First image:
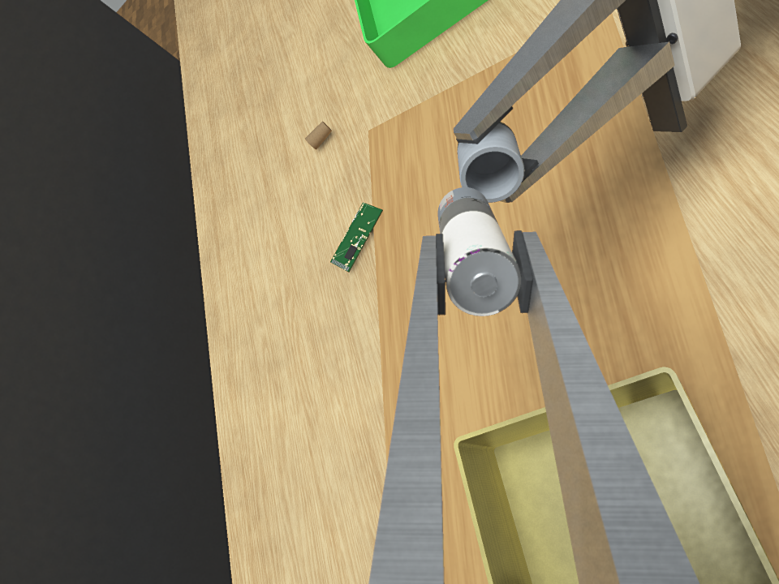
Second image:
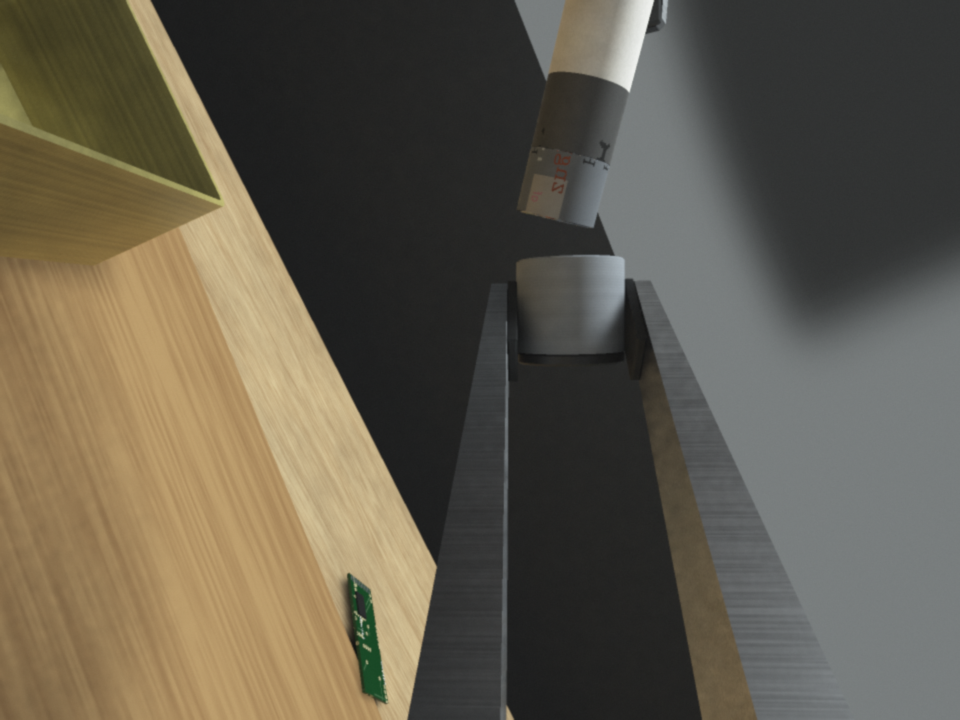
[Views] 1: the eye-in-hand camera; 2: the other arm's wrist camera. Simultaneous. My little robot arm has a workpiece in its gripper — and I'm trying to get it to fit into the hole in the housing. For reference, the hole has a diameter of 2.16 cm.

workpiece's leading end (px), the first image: (463, 212)
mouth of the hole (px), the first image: (492, 175)
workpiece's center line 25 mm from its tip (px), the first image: (469, 232)
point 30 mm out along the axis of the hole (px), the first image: (499, 217)
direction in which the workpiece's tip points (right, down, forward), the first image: [0.04, -0.43, 0.90]
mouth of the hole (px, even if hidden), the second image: (569, 260)
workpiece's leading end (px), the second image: (554, 220)
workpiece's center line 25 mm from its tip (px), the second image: (578, 122)
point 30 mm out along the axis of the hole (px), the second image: (569, 133)
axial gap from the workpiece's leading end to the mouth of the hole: 12.0 mm
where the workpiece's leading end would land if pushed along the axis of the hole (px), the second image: (554, 265)
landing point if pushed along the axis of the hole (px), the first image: (462, 197)

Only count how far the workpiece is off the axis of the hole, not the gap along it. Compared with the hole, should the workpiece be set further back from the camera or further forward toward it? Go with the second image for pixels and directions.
Further forward

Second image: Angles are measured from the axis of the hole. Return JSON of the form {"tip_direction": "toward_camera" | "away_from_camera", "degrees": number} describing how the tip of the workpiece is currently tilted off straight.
{"tip_direction": "away_from_camera", "degrees": 8}
